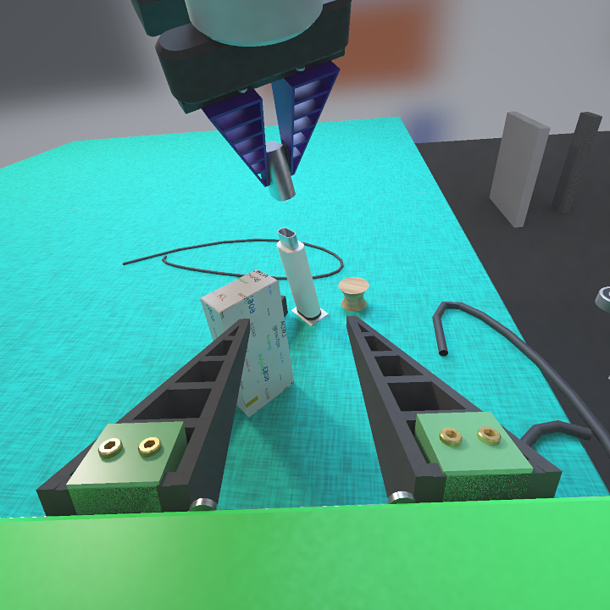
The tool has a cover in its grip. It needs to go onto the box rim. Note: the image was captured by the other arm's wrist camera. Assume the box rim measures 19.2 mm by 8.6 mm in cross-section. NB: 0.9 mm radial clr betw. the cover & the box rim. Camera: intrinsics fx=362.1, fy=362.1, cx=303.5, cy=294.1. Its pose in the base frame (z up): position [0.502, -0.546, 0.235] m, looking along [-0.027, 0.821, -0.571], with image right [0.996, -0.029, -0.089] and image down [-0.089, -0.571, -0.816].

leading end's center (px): [282, 194]
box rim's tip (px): [286, 232]
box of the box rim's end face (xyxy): [277, 227, 295, 237]
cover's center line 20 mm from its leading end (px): [275, 167]
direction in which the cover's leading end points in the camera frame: [0.24, 0.76, 0.61]
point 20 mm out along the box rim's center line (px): [279, 209]
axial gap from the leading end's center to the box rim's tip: 29.7 mm
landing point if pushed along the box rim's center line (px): [292, 229]
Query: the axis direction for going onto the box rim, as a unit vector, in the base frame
[0.13, 0.09, -0.99]
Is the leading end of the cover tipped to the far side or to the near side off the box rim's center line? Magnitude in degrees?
2 degrees to the near side
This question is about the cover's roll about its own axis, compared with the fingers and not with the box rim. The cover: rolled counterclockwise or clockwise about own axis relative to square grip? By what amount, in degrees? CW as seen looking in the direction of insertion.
0 degrees
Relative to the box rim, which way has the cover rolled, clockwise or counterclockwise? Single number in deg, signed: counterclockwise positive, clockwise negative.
-9
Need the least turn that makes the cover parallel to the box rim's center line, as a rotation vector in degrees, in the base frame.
[2, 1, 0]
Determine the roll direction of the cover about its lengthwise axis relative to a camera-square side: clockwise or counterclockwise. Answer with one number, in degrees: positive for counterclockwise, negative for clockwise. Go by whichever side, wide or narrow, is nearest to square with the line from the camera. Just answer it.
18
